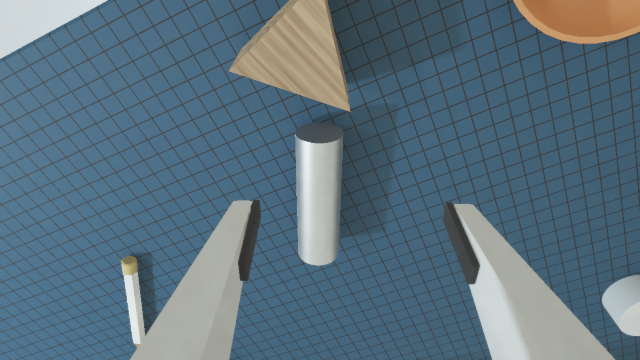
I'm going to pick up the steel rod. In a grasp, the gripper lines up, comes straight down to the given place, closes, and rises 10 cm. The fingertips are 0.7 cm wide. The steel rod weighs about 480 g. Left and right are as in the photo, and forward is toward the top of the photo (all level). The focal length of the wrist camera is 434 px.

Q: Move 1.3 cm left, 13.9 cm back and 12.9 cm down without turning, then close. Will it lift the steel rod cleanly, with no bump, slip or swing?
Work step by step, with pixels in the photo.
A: Open fingertips: [278, 260] and [354, 261]
Their height above the table: 1.6 cm
Way in: clear.
Between the pads: nothing. They close 0.5 cm to the side of it.
Answer: No.
